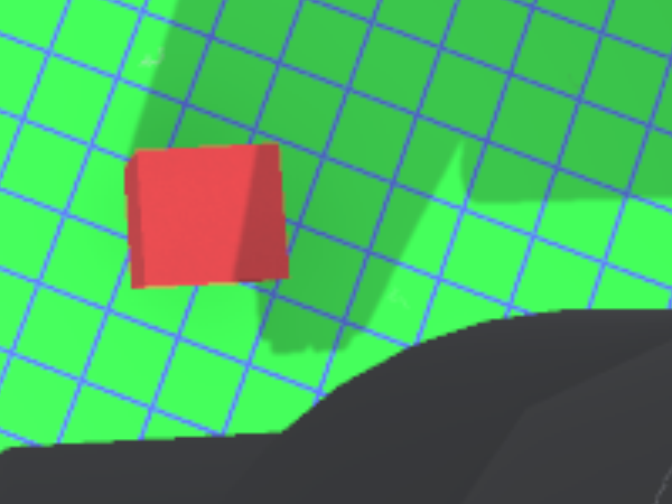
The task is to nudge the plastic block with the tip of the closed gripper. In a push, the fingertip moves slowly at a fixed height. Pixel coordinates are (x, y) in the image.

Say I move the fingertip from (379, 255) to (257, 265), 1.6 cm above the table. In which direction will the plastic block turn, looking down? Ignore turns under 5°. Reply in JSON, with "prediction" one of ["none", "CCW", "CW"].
{"prediction": "CW"}
